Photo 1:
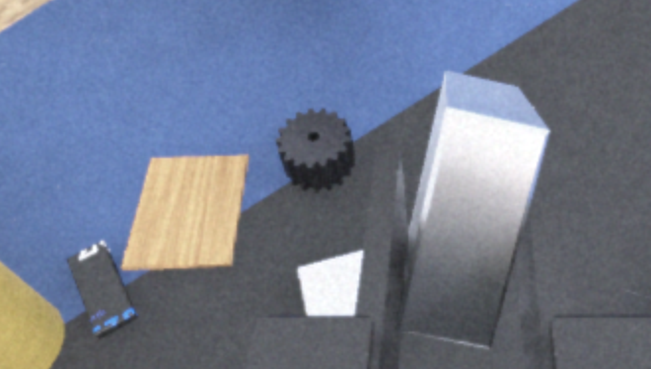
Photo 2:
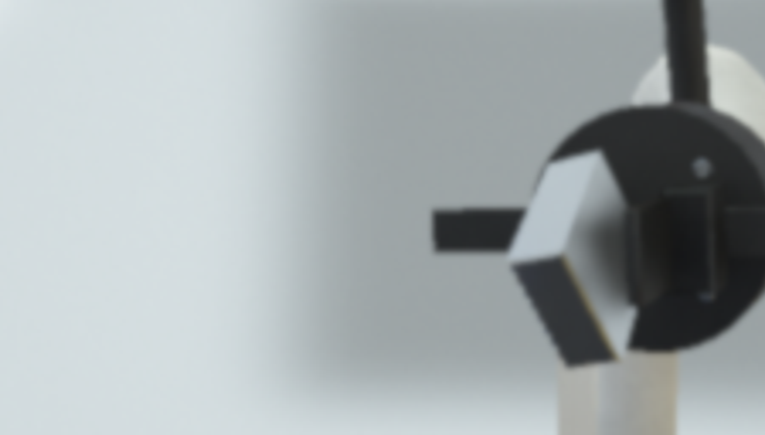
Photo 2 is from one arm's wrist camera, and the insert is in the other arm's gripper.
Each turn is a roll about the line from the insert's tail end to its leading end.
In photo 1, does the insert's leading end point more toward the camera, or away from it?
Away

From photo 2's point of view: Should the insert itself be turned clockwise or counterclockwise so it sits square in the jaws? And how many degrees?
Clockwise, 13 degrees
